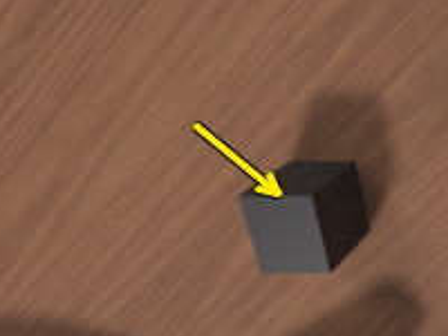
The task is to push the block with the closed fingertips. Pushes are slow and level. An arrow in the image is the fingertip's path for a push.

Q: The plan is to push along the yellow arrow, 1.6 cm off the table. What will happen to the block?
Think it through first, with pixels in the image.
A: The push goes from (196, 126) to (277, 193).
In the image, it goes mostly right.
The center of mass is at (309, 215).
The push's line passes through the center of mass.
Pushing right, through the center of mass, slides it with almost no turn.
Answer: It slides along with almost no turn.
